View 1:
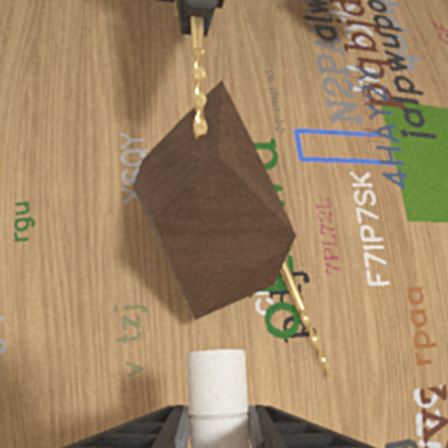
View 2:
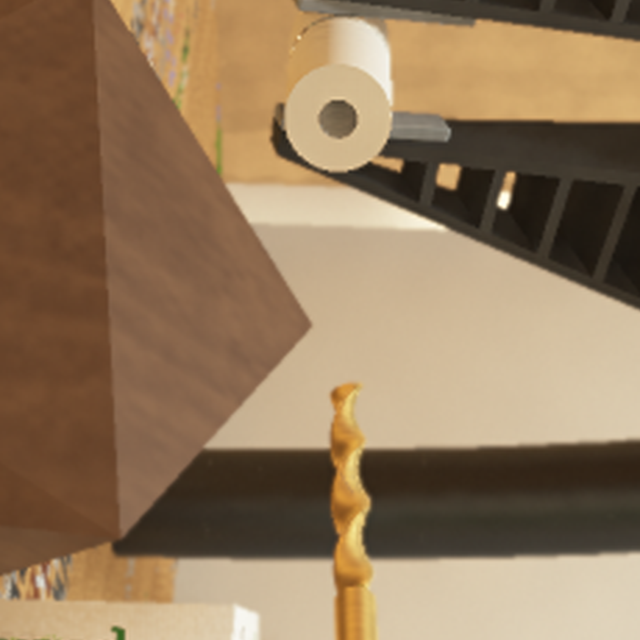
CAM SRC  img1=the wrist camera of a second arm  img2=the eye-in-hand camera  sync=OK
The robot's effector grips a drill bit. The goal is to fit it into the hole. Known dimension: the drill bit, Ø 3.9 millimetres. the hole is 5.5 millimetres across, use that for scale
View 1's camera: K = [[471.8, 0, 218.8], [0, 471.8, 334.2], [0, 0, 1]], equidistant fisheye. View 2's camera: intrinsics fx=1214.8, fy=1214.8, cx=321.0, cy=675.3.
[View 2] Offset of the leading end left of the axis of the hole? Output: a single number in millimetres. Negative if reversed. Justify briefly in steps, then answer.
Leading end at [346, 390], hole at [338, 119]
Gap along the axis ≈ 61.3 mm
Pushed straight in, it lands at [348, 130]
Its miss has a component of 10.1 px right
Scale that way ≈ 7.03 px/mm
Offset = 10.1 / 7.03 = 1.4 mm
So: -1.4

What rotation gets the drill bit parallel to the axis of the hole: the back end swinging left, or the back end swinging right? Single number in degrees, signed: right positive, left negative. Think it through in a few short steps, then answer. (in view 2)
Leading end at [346, 390]
30 mm back along its center line: [354, 583]
If it were straight, that would be at [344, 583]
The difference has a component of 9.6 px right
At about 10.67 px/mm, that's 9.6 / 10.67 = 0.9 mm
Its back end leans asin(0.9 / 30) = 2° that way, so its leading end points left
So: -2

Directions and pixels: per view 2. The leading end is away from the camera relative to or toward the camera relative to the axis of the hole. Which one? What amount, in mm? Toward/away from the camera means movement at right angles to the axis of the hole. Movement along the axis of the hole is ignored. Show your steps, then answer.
View 2: leading end at [346, 390], hole at [338, 119]
View 1: leading end at [200, 136], hole at [215, 352]
Let g be the gap along the axis, d the offset away from view 2's camera, and s the offset to the right in view 2
s ≈ 1.4 mm
In view 2 it looks 27.0 mm out along the axis: 0.42 g + 0.91 d - 0.01 s = 27.0
In view 1 it looks 61.2 mm out along the axis: 1.0 g + 0.01 d + 0.07 s = 61.2
Solving: g = 61.1 mm, d = 1.5 mm
So: away, 1.5 mm
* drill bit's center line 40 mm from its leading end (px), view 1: [197, 33]
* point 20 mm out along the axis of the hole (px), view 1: [211, 276]
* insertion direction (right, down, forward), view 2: [0.02, -0.76, 0.65]
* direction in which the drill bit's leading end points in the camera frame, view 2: [-0.01, -0.76, 0.65]
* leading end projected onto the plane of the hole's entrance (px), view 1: [210, 352]

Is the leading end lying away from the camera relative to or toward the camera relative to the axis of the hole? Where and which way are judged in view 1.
toward
